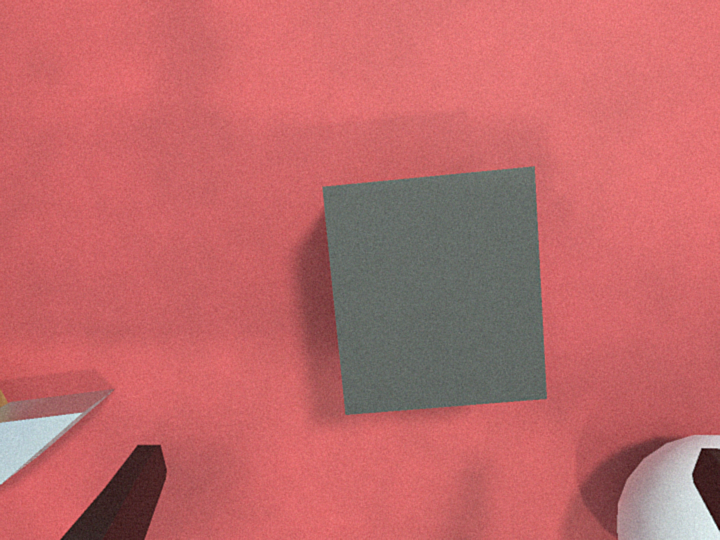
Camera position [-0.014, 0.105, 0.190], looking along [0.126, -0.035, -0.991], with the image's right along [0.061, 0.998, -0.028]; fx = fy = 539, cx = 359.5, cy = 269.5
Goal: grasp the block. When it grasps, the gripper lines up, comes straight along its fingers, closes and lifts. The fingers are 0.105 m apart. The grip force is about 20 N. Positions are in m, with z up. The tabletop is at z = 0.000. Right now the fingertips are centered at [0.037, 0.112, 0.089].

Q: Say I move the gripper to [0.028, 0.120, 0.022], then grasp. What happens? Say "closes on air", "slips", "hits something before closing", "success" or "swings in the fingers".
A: success

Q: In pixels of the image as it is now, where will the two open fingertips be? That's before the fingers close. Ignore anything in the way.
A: [266, 331] and [596, 331]

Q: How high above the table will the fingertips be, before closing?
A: 0.022 m
